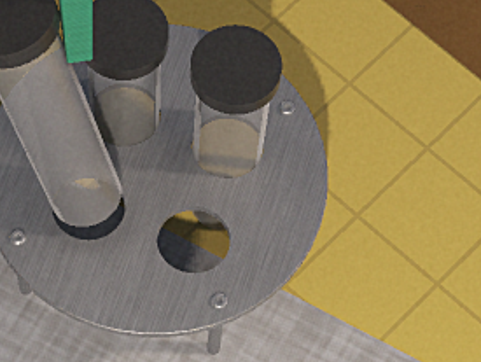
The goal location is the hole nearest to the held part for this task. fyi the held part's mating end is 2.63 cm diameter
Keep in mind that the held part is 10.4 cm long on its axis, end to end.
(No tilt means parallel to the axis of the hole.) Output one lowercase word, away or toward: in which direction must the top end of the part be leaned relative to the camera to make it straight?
toward
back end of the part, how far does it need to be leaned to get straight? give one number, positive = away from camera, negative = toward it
-8°
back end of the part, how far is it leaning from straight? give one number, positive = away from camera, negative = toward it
+8°
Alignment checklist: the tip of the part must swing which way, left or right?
left
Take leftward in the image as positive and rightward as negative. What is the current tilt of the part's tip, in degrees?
-12°
